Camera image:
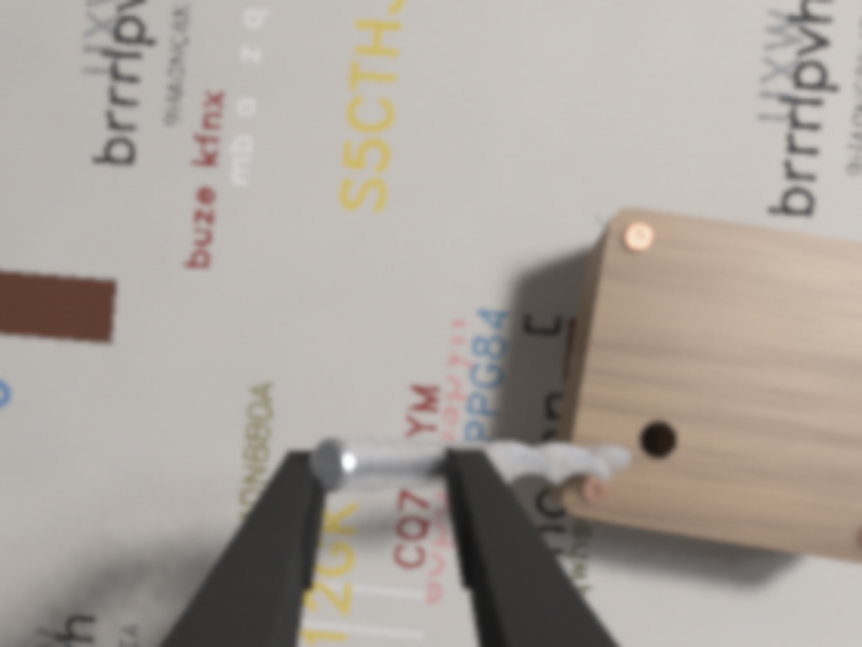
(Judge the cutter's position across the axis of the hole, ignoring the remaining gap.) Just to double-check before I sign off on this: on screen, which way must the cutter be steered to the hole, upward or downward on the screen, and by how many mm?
Upward, 4 mm

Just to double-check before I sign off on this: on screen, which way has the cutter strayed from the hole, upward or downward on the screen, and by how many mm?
Downward, 4 mm

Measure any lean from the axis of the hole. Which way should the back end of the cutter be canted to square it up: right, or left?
It should be canted right.

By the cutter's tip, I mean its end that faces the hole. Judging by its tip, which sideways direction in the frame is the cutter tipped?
Right

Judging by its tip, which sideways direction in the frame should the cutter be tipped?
Left

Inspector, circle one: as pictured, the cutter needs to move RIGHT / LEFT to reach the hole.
Right

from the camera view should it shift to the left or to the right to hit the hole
to the right
